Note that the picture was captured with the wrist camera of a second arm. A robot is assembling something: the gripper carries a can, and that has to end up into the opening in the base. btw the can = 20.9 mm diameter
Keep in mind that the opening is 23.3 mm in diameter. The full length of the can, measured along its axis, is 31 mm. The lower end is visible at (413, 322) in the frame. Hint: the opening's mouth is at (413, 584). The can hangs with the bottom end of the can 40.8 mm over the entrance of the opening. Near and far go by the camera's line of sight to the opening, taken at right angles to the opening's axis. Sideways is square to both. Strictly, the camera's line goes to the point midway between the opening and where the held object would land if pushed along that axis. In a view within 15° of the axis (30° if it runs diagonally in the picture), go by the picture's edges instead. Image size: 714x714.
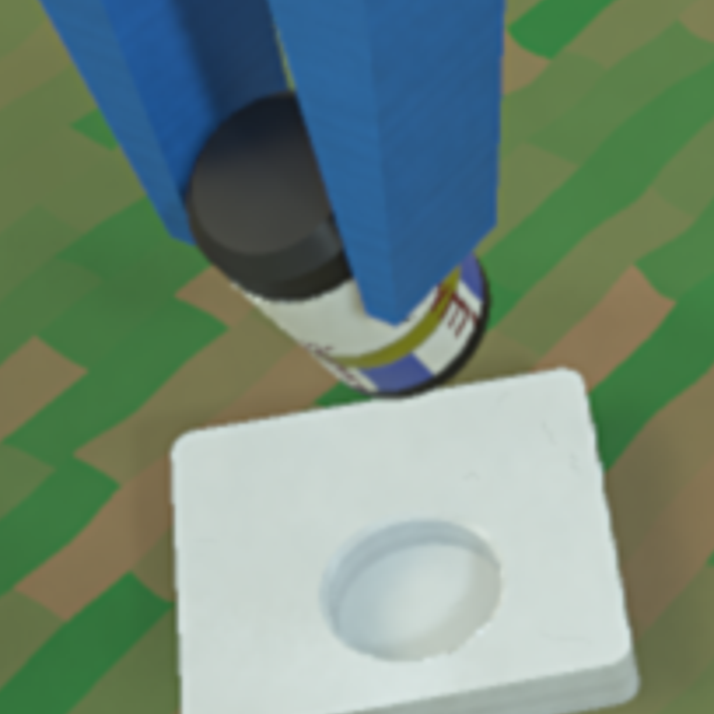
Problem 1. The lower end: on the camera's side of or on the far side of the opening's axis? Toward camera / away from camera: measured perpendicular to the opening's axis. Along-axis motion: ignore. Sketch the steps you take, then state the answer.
Lower end at (413, 322), opening at (413, 584)
Gap along the axis ≈ 40.8 mm
Pushed straight in, it lands at (486, 545)
Its miss has a component of 14.8 px away from the camera
Scale that way ≈ 5.93 px/mm
Offset = 14.8 / 5.93 = 2.5 mm
So: far side
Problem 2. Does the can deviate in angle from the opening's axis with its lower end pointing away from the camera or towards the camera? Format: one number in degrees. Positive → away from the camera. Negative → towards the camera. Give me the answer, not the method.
12
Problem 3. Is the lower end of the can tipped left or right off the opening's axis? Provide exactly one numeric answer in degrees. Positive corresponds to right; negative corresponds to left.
17
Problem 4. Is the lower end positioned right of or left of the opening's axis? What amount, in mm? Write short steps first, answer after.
Lower end at (413, 322), opening at (413, 584)
Gap along the axis ≈ 40.8 mm
Pushed straight in, it lands at (486, 545)
Its miss has a component of 82.1 px right
Scale that way ≈ 7.6 px/mm
Offset = 82.1 / 7.6 = 10.8 mm
So: right, 10.8 mm
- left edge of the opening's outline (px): (328, 612)
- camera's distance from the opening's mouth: 25.6 cm
